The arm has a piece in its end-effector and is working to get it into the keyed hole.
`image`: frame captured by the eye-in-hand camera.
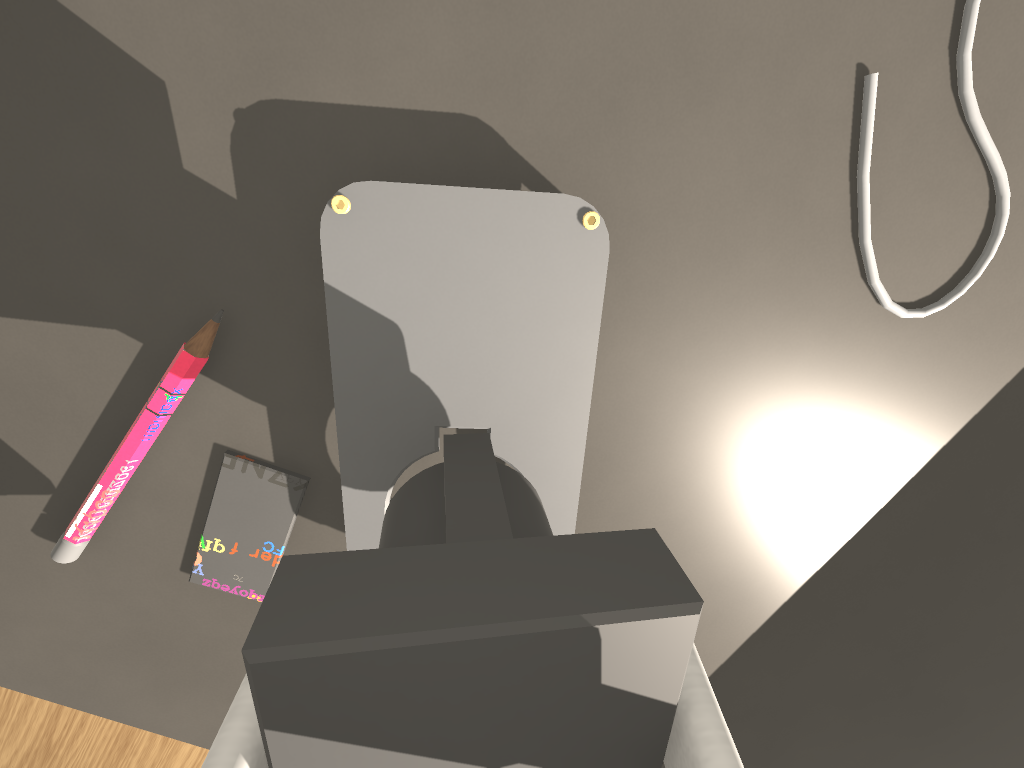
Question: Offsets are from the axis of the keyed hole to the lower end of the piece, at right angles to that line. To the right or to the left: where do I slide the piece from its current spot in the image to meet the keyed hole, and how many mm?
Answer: To the left, 1.6 mm

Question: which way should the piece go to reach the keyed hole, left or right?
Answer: left

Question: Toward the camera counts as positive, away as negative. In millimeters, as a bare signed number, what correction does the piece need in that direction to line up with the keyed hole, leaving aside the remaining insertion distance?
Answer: -11.1

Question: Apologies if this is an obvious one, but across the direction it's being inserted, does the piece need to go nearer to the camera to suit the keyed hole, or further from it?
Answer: further

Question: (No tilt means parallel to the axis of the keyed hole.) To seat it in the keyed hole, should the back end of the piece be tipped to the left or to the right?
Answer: left

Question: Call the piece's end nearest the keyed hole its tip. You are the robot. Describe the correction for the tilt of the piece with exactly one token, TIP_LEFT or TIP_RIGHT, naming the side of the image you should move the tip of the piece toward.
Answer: TIP_RIGHT
